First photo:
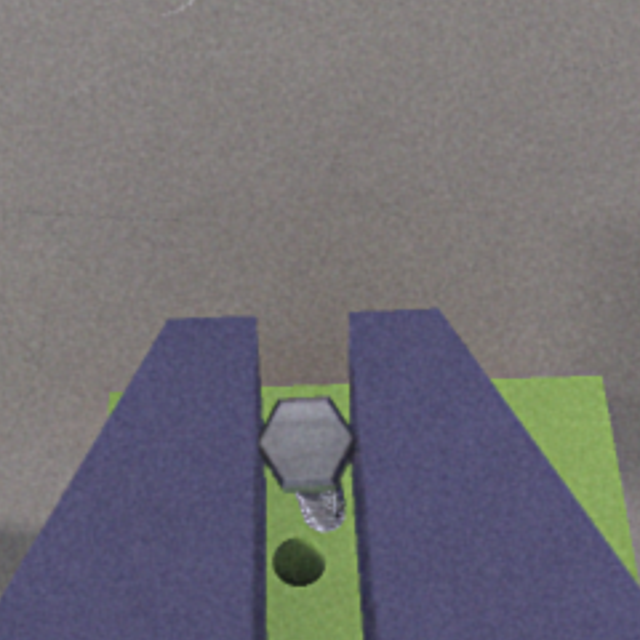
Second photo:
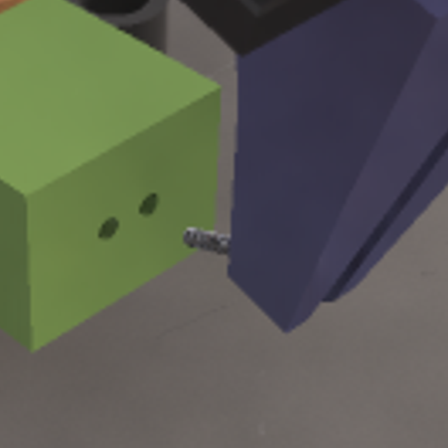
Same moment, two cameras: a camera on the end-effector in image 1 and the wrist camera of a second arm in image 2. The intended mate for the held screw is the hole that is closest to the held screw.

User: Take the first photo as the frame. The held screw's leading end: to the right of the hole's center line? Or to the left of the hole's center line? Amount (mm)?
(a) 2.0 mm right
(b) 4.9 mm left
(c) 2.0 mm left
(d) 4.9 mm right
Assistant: a

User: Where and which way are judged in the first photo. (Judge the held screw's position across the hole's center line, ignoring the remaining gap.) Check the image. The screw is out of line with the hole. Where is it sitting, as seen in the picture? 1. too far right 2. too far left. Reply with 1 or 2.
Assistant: 1

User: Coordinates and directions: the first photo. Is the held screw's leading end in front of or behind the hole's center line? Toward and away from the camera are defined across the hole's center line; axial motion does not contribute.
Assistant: In front

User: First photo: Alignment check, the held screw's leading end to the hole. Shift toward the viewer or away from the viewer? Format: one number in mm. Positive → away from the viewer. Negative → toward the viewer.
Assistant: 1.1

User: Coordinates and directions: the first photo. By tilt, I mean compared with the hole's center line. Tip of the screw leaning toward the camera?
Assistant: No

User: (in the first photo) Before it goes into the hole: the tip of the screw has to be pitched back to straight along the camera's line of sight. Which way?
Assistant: Toward the lens

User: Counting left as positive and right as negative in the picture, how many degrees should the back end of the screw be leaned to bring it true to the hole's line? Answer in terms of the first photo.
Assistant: -2°

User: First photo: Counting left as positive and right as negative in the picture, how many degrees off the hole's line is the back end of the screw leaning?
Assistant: 2°
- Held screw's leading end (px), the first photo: (324, 511)
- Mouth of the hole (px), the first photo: (299, 561)
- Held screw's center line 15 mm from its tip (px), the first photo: (314, 473)
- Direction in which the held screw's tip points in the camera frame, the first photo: [0.14, 0.28, 0.95]
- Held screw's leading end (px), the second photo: (189, 236)
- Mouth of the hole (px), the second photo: (148, 205)
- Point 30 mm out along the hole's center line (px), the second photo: (296, 298)
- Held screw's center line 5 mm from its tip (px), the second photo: (213, 242)
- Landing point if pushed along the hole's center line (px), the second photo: (139, 205)
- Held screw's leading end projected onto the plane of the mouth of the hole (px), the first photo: (326, 575)

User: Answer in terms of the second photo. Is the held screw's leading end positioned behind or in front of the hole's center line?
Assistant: In front

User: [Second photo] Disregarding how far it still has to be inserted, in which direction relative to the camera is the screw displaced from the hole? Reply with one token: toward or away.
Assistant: toward
